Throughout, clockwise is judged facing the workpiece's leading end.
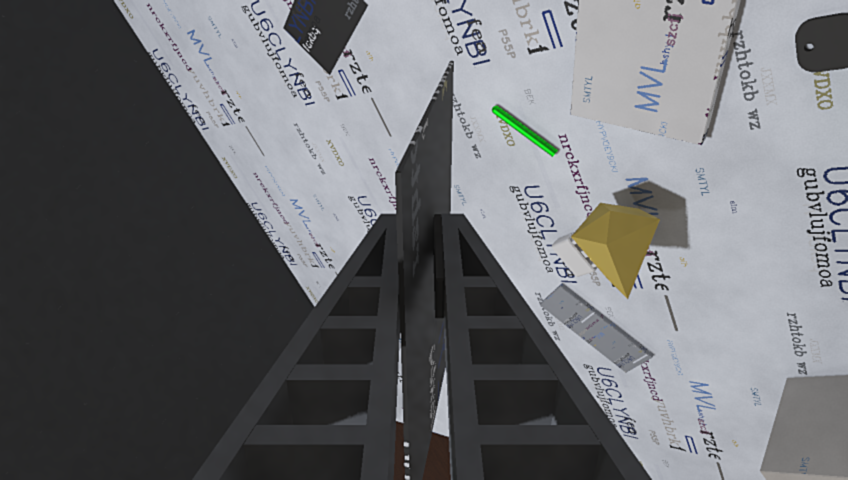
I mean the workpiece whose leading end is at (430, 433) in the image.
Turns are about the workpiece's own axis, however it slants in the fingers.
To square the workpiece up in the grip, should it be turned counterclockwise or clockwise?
Clockwise
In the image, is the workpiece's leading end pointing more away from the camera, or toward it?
Away
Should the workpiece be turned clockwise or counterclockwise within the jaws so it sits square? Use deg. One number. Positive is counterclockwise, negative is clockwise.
-10
